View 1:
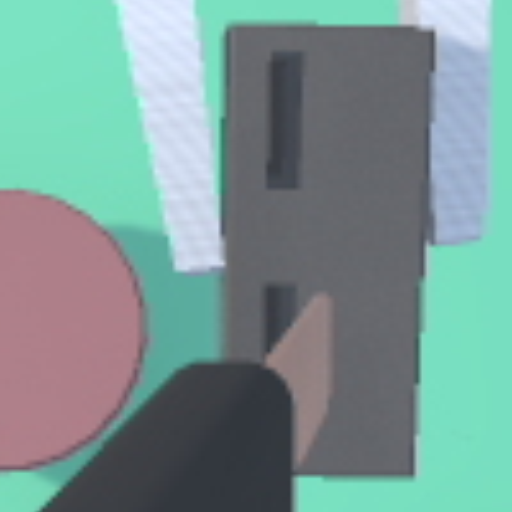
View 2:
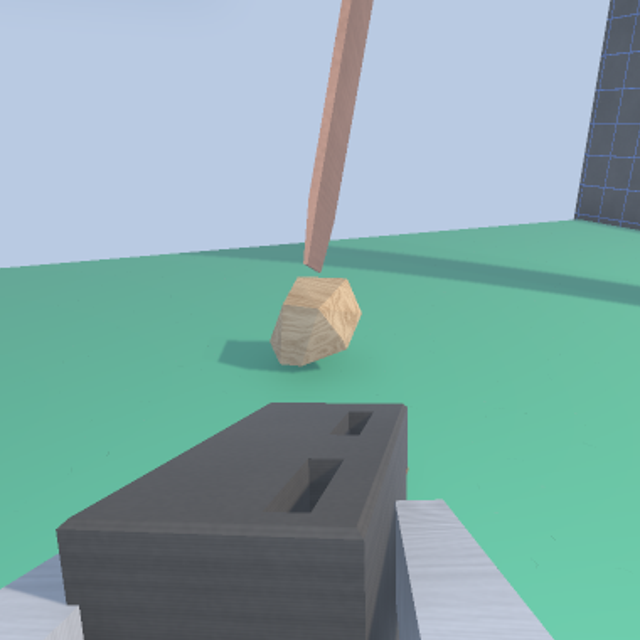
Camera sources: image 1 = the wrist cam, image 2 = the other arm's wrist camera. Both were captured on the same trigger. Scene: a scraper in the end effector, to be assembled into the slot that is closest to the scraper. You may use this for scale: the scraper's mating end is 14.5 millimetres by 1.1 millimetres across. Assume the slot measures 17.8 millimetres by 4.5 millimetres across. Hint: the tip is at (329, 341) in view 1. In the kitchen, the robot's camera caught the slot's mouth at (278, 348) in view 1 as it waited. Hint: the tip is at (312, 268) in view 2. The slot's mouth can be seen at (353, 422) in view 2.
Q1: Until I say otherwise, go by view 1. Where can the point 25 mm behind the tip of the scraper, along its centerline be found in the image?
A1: (301, 385)
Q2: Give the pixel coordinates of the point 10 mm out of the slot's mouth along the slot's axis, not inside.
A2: (283, 359)
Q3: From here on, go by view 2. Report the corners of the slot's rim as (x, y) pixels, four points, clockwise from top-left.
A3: (348, 411), (373, 411), (359, 435), (328, 434)
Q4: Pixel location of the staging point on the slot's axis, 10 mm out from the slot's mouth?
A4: (352, 359)
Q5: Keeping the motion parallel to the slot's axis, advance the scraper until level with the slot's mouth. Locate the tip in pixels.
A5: (318, 427)
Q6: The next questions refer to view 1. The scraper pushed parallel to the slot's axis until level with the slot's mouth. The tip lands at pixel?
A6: (314, 317)
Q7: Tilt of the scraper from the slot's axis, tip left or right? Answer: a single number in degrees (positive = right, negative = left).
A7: 12
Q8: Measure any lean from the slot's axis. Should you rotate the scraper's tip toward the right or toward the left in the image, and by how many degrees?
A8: Toward the left, 12°
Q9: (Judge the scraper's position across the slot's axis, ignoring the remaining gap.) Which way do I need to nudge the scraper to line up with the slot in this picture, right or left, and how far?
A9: Left, 4.9 mm
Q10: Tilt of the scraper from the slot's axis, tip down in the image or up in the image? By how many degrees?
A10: 3° up
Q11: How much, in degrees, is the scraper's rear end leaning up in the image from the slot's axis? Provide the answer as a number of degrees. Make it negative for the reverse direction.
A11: -3
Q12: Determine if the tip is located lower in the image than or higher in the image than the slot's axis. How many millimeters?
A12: 4.2 mm higher
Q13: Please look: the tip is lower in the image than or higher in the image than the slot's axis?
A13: higher
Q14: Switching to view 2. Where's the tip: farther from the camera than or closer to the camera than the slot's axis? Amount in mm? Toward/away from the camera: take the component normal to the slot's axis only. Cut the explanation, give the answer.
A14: 3.4 mm closer
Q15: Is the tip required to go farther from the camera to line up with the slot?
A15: yes
